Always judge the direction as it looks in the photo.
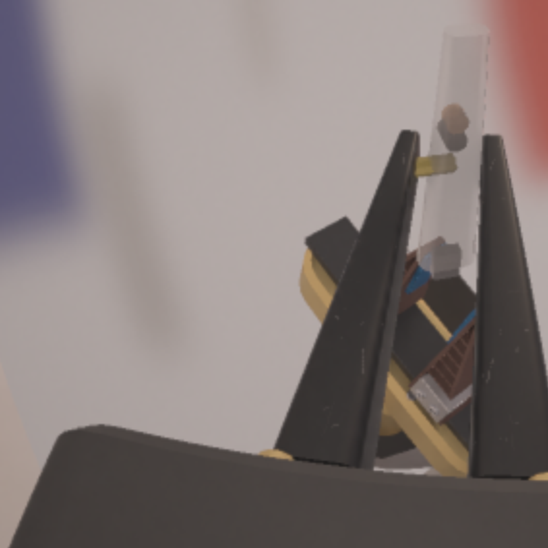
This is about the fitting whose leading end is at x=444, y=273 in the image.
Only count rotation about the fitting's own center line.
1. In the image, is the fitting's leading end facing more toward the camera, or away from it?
Away
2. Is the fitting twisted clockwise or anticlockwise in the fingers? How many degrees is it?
Anticlockwise, 20°
